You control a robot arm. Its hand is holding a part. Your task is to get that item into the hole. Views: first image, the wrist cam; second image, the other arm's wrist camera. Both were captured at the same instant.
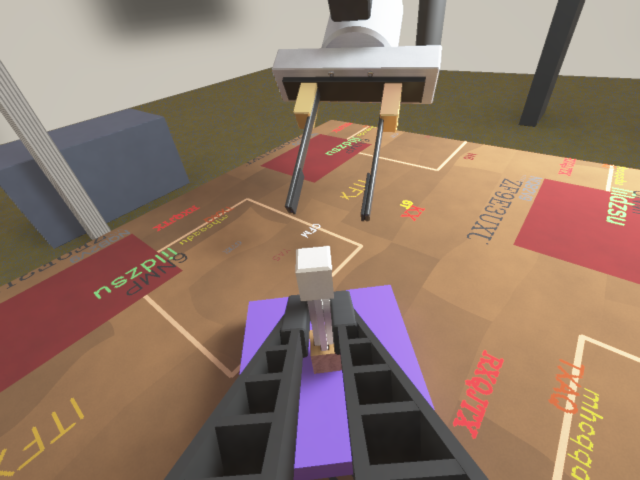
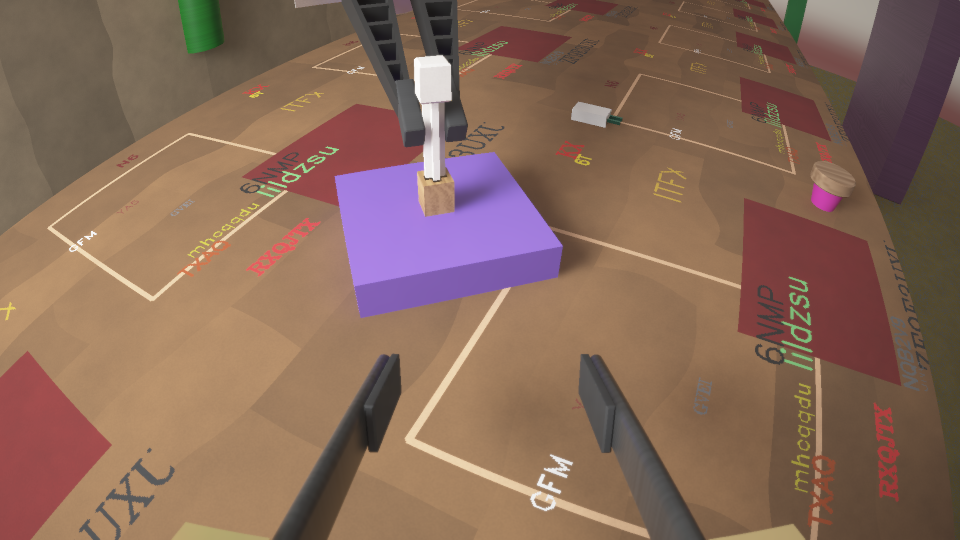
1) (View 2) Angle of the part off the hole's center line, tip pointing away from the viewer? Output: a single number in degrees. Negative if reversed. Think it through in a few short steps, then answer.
Tip at (434, 175)
50 mm back along its center line: (432, 71)
If it were straight, that would be at (432, 71)
The difference has a component of 0.0 px away from the viewer
At about 0.76 px/mm, that's 0.0 / 0.76 = 0.0 mm
Its upper end leans asin(0.0 / 50) = 0° that way
So: 0
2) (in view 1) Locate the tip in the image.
(324, 342)
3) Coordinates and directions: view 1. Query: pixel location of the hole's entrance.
(324, 340)
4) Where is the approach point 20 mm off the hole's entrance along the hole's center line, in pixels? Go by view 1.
(320, 315)
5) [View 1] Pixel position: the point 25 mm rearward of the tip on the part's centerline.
(319, 309)
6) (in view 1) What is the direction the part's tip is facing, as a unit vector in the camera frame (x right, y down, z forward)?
[0.09, 0.78, 0.62]
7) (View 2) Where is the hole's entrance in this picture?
(435, 176)
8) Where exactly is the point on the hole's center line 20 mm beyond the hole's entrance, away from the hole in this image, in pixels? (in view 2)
(434, 137)
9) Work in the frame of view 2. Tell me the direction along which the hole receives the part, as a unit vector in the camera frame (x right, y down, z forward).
[-0.02, 0.76, 0.65]
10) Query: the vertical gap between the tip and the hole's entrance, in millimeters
0.2
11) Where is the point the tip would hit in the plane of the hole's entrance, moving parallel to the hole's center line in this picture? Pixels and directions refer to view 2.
(434, 175)
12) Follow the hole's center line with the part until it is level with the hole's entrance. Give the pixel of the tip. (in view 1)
(324, 342)
